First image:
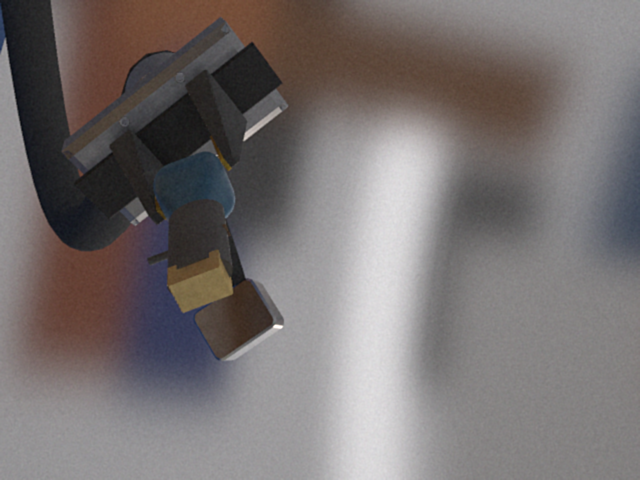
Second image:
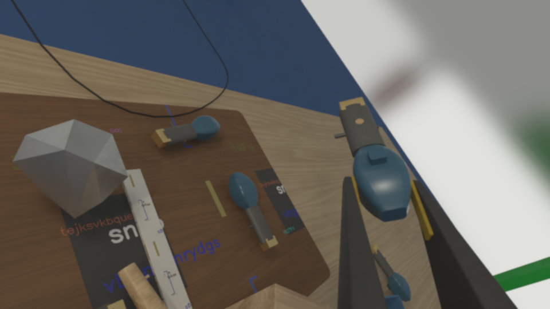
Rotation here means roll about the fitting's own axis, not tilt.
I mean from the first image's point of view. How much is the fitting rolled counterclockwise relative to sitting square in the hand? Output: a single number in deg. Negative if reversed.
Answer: -16

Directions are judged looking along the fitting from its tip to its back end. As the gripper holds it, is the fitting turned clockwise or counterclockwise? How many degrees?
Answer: 16° clockwise

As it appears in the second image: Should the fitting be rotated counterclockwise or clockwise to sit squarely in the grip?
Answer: Clockwise
